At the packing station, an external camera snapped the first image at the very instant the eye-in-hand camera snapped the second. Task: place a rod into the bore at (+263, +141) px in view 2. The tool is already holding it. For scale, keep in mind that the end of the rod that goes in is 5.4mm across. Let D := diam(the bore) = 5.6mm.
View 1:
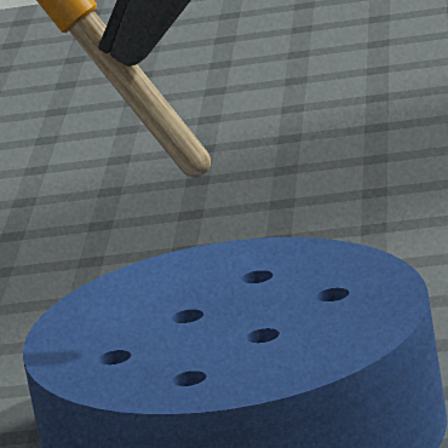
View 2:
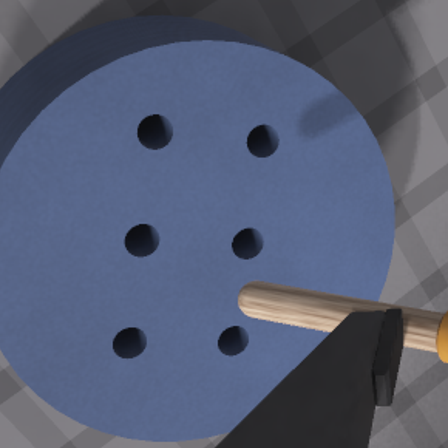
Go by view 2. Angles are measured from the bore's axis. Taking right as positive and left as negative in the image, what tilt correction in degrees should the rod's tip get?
35°
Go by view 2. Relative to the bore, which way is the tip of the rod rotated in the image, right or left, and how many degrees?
Left, 35 degrees
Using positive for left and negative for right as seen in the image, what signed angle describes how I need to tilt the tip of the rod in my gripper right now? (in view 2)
-35°
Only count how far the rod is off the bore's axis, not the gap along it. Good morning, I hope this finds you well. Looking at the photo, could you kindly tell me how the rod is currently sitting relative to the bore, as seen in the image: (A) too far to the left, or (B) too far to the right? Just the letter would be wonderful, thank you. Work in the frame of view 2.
A
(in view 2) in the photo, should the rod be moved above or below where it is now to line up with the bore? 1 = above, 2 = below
1
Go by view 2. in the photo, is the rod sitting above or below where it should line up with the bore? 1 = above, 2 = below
2
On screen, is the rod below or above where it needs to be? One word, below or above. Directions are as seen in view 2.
below
